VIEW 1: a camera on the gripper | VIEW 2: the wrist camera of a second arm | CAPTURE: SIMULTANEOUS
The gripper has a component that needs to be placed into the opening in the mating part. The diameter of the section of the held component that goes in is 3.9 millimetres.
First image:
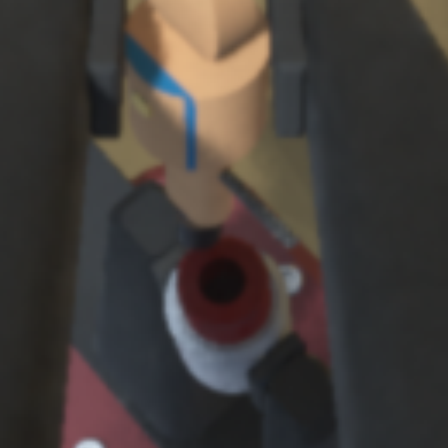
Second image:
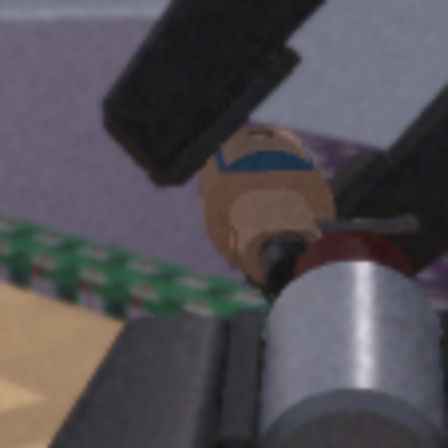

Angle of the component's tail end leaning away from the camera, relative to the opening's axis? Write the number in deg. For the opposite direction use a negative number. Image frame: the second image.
12
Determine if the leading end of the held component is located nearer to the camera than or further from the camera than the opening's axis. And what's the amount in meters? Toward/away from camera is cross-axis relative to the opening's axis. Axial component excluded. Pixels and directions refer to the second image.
0.001 m further
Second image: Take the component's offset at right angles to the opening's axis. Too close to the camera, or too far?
Too far.
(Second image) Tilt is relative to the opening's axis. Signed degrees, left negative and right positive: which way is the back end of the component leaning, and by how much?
-7°
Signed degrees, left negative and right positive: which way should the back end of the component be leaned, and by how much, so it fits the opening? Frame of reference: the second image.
+7°
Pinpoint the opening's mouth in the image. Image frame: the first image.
(222, 281)
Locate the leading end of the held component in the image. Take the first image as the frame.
(199, 231)
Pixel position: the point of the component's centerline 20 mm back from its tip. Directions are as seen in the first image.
(197, 102)
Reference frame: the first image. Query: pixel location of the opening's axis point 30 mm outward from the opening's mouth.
(197, 177)
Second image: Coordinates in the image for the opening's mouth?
(352, 280)
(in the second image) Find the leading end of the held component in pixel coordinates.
(293, 280)
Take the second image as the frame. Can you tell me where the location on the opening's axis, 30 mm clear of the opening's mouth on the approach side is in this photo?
(352, 110)
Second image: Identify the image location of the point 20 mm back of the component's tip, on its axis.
(268, 210)
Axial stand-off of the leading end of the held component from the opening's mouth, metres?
0.002 m
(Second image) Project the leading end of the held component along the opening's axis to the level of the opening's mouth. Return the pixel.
(293, 295)
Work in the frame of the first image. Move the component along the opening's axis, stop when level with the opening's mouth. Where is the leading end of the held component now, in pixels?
(200, 237)
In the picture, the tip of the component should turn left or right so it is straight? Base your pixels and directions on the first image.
right
